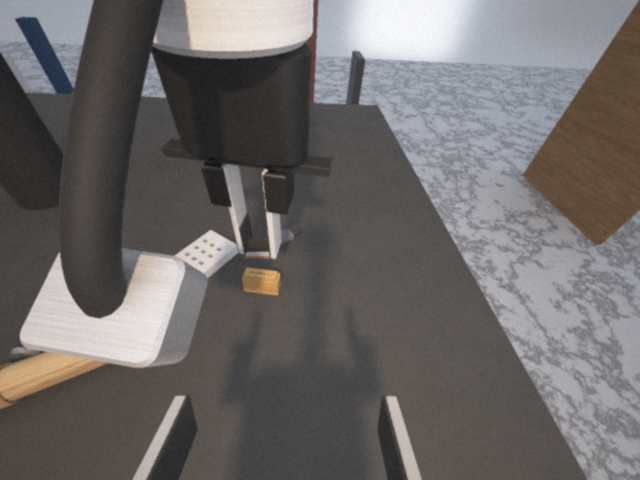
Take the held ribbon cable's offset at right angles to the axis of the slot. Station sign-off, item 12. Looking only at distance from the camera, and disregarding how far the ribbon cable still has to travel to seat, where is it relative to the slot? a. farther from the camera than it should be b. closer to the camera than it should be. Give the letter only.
b
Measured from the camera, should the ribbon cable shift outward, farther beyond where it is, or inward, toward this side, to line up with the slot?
Outward
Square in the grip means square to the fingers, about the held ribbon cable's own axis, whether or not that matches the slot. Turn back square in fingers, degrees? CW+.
+20°
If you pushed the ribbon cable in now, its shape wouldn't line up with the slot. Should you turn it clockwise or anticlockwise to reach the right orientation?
Turn it clockwise.
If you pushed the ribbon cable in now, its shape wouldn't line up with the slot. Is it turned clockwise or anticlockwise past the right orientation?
It's turned anticlockwise past it.
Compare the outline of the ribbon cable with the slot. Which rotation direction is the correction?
Clockwise
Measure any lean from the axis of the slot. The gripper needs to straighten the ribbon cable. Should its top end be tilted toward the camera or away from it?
away
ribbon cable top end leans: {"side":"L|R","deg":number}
{"side":"R","deg":11}
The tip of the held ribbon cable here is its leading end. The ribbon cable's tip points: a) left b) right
a
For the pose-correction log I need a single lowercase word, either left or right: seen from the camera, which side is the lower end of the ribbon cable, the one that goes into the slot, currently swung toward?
left
